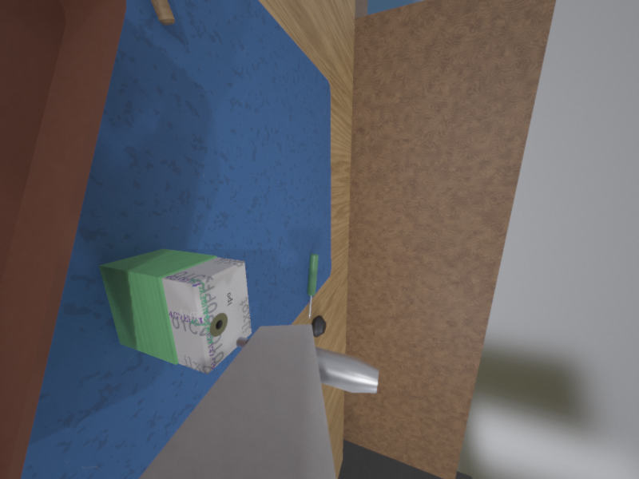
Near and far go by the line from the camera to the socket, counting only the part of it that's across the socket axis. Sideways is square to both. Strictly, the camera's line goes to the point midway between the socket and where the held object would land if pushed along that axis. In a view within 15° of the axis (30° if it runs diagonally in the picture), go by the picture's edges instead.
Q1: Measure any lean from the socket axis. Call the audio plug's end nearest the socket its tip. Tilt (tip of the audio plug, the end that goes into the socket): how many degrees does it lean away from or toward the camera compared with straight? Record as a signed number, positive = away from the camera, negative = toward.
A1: -3°
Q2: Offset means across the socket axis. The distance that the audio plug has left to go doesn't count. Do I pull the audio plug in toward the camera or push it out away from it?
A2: Push it out away from the camera, 1 mm.
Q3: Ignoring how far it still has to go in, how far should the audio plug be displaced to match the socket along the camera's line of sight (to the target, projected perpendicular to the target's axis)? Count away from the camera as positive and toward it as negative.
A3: +1 mm
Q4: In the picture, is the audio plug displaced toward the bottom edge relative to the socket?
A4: Yes
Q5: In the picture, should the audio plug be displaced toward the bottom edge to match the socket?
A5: No
